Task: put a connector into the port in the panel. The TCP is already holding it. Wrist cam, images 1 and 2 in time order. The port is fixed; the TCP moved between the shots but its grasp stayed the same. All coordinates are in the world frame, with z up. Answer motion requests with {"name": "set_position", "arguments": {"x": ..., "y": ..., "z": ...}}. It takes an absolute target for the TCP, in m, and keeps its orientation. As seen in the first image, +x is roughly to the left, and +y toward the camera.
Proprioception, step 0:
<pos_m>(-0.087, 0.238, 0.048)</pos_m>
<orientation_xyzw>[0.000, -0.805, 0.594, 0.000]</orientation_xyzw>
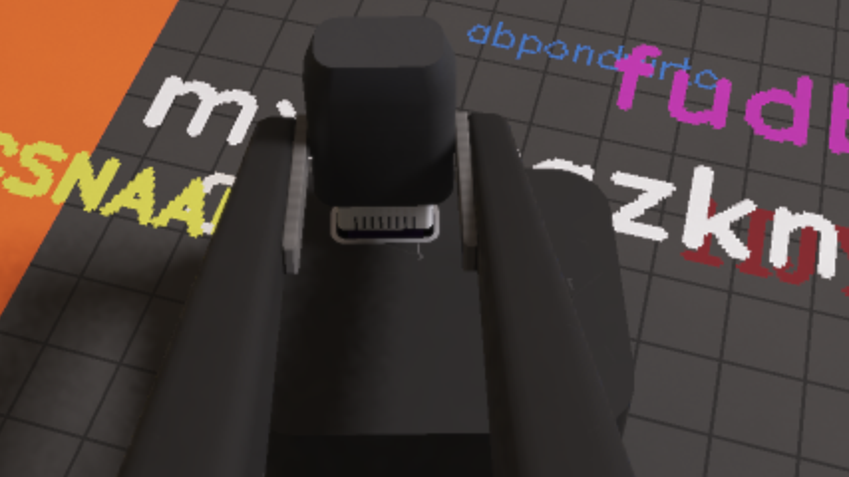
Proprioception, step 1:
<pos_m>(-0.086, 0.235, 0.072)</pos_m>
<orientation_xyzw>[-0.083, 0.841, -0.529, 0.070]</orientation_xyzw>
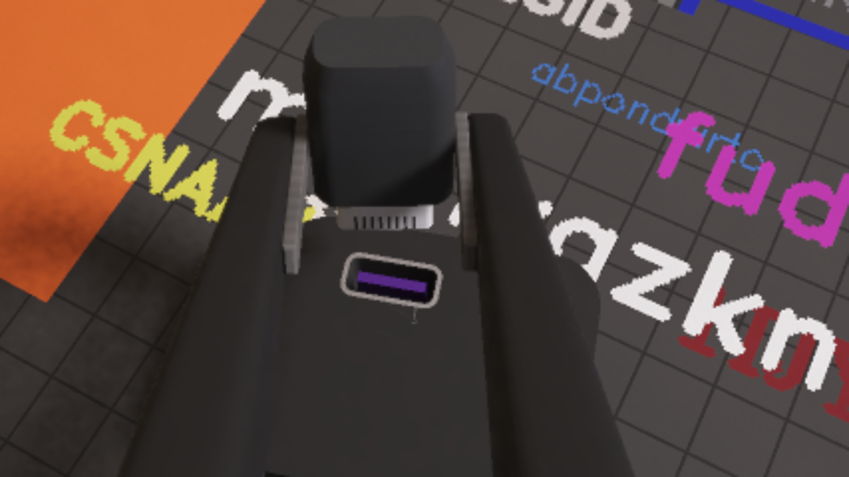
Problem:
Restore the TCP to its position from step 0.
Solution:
{"name": "set_position", "arguments": {"x": -0.087, "y": 0.238, "z": 0.048}}
